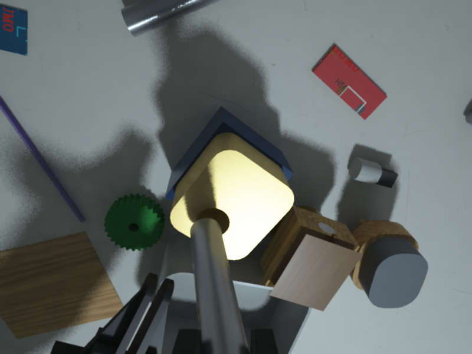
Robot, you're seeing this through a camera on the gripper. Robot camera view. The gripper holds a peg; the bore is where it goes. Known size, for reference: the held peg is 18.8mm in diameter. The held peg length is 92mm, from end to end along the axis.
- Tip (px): (205,231)
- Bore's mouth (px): (212,223)
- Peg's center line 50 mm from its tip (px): (215,292)
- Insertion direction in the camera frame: [-0.07, -0.41, 0.91]
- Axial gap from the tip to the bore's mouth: 9.4 mm
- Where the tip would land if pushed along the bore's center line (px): (205,222)
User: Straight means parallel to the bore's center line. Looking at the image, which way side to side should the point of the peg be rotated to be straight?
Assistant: Right
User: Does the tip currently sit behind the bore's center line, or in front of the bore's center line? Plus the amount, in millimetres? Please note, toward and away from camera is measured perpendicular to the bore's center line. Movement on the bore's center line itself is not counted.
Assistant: In front, 0.2 mm
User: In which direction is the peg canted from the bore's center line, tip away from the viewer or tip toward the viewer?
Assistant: Toward
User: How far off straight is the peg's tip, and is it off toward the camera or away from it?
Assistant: 2.2°, toward the camera
